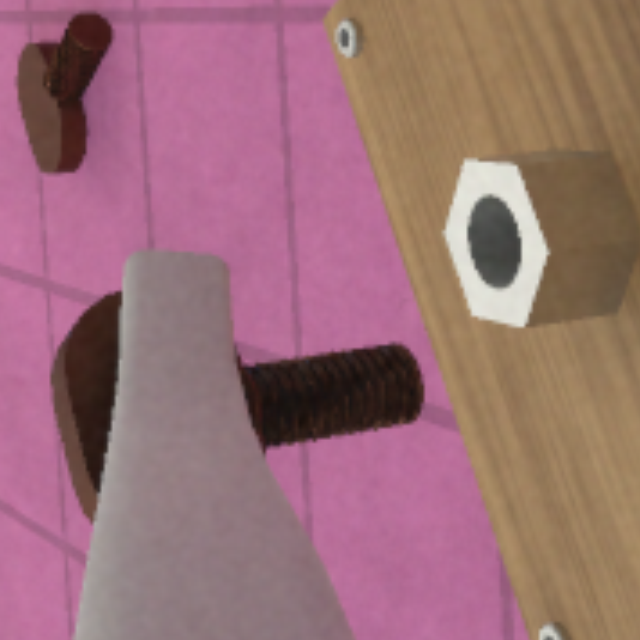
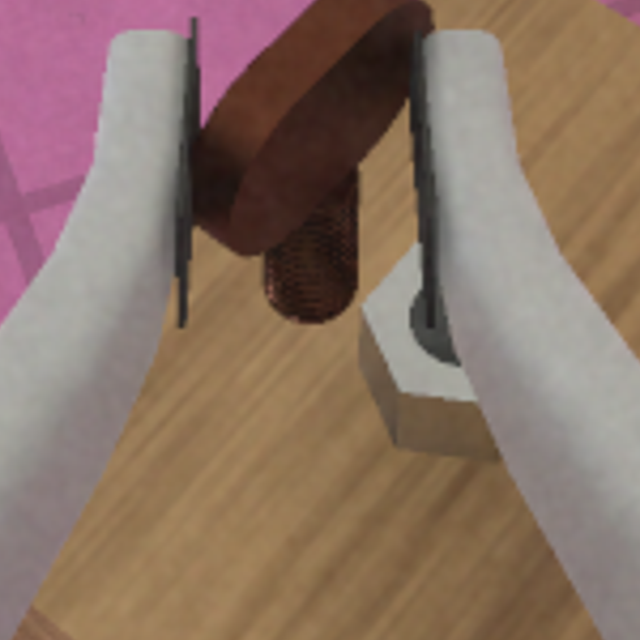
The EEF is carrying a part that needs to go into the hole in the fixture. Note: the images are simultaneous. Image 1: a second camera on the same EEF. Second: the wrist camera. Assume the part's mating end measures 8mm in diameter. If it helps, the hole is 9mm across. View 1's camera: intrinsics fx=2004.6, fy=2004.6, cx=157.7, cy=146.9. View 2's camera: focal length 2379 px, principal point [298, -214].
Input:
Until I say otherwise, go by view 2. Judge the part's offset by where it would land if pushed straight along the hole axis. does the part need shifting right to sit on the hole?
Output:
yes
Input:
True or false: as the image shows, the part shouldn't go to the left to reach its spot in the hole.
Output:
True
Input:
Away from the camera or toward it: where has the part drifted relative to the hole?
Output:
Toward it
